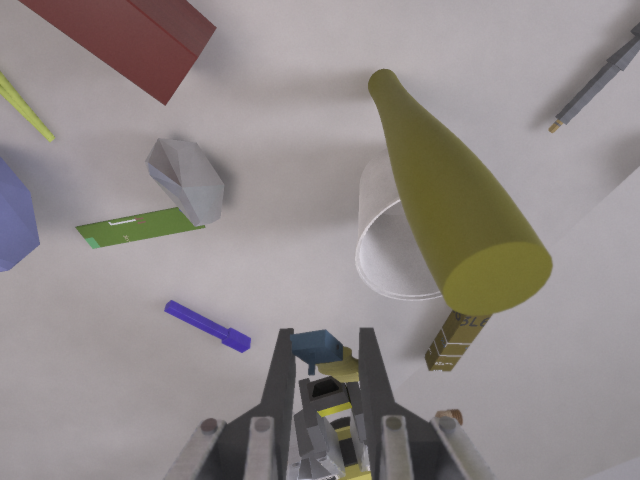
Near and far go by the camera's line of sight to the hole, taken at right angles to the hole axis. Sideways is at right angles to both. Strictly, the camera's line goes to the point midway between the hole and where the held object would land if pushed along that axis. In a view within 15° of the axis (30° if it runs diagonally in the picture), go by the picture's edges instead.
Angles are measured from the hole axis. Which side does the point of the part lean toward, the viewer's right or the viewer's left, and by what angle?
The viewer's right, 12°

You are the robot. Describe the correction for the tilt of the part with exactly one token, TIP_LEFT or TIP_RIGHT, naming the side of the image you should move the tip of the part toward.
TIP_LEFT

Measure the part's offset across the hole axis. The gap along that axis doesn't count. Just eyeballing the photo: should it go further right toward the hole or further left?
It should go further left.

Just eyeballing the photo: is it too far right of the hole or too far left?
It's too far right.

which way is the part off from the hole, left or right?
right

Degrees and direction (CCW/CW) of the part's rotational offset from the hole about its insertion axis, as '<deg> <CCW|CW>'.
16 CW
